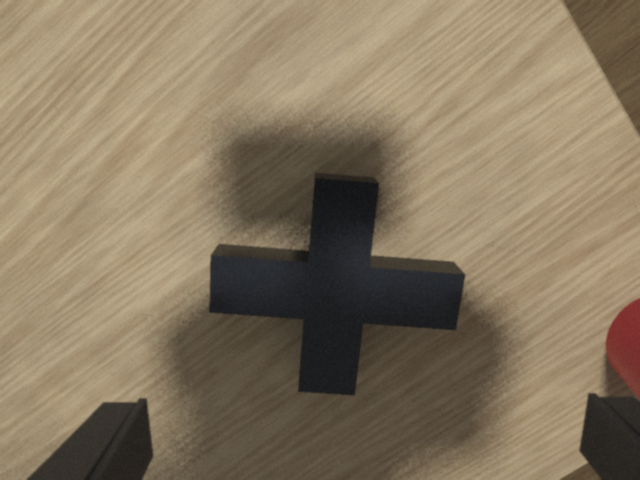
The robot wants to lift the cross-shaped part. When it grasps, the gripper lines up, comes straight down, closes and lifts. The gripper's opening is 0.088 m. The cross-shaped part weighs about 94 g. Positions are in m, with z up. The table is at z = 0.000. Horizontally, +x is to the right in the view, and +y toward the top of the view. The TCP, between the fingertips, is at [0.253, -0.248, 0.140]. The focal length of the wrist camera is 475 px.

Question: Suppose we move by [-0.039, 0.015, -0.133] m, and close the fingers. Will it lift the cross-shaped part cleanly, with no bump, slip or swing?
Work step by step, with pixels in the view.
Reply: Open fingertips: [158, 216] and [348, 215]
Their height above the table: 0.008 m
Way in: a finger hits the cross-shaped part at [352, 234].
Answer: No
